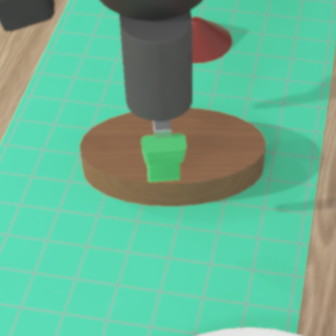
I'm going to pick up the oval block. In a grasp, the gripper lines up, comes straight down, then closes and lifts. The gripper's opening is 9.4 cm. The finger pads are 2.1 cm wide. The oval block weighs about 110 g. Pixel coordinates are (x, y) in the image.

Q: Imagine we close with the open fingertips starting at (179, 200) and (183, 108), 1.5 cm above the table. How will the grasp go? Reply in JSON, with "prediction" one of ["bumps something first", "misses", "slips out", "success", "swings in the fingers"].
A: {"prediction": "success"}
